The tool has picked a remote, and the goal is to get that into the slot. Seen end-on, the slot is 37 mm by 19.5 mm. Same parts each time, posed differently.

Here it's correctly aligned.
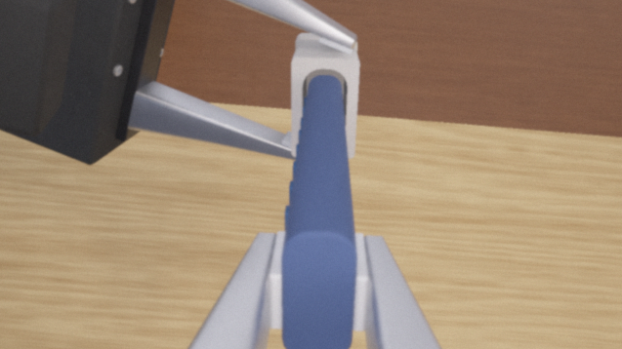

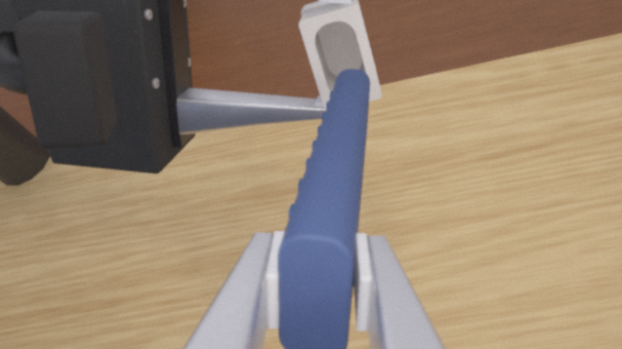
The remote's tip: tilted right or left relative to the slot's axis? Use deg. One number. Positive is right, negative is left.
+6
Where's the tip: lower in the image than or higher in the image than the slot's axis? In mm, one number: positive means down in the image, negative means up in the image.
+14.1
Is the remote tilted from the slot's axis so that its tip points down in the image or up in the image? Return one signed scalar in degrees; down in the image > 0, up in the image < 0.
-2

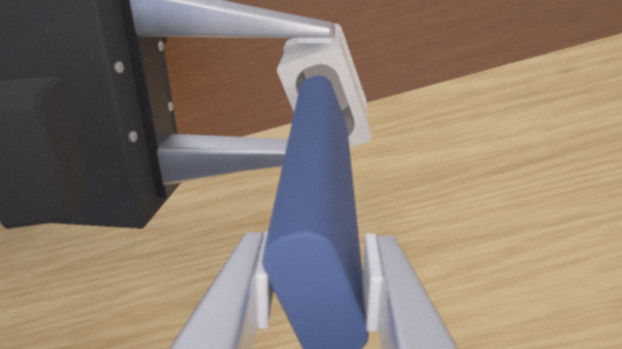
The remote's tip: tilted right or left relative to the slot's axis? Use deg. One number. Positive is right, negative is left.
0
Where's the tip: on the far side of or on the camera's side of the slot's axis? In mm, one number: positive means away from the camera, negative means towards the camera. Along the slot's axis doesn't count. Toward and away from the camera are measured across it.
+2.1
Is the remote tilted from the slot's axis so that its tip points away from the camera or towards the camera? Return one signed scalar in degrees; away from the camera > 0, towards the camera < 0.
0

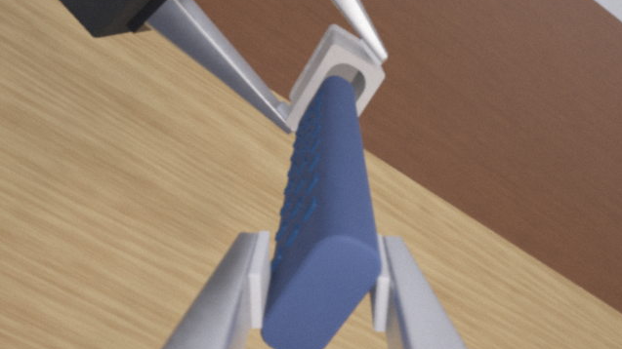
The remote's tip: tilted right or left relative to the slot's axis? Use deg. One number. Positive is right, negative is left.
0
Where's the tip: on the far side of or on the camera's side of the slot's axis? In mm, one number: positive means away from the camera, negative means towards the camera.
-1.1
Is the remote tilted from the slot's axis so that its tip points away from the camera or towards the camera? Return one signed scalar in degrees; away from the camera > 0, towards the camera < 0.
-1

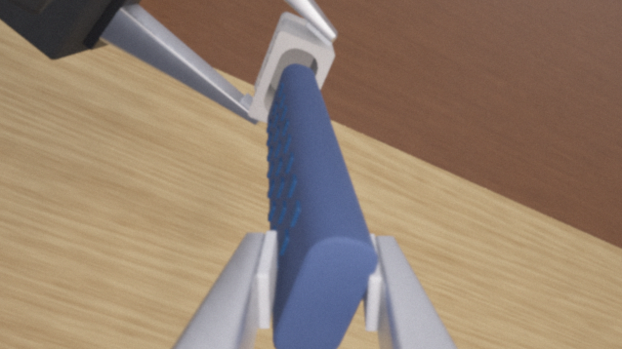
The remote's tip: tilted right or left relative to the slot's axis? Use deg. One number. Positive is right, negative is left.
-5
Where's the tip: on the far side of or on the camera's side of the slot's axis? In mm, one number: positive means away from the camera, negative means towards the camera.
-2.2
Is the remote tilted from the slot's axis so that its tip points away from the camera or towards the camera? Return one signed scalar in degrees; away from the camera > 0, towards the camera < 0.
-1

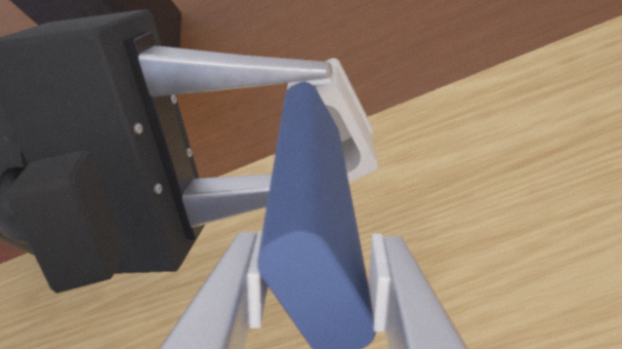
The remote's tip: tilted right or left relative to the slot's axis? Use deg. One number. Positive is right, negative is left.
-3
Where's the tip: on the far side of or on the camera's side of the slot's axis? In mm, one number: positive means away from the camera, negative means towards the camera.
-15.5
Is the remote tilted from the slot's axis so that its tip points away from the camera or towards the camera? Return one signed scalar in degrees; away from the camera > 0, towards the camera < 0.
+1

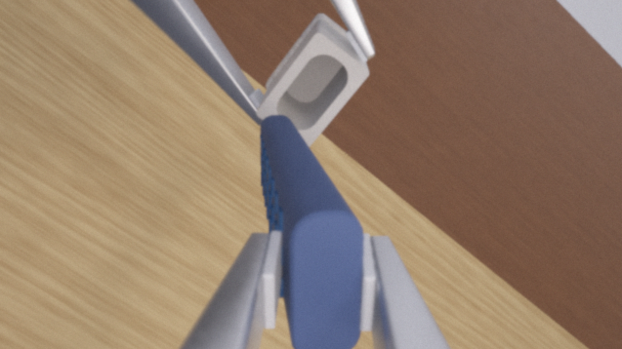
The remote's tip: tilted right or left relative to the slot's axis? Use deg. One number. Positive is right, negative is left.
-9
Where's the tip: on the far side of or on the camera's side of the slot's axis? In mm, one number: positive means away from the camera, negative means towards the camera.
+27.9
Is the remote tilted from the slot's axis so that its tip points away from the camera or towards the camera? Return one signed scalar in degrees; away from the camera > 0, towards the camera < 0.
+12

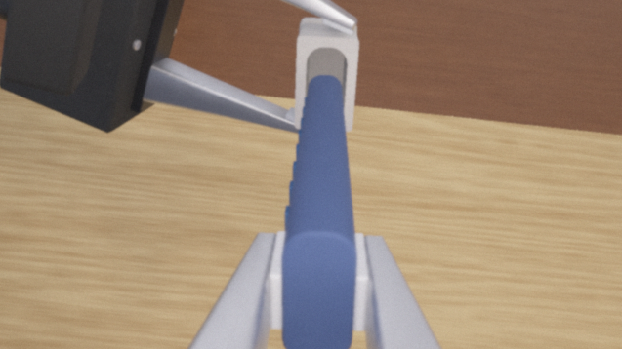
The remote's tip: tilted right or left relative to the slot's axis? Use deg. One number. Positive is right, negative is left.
0
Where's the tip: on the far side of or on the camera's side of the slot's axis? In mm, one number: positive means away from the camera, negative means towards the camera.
+5.1
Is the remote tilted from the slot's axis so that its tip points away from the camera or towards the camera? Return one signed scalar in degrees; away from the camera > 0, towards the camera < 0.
0
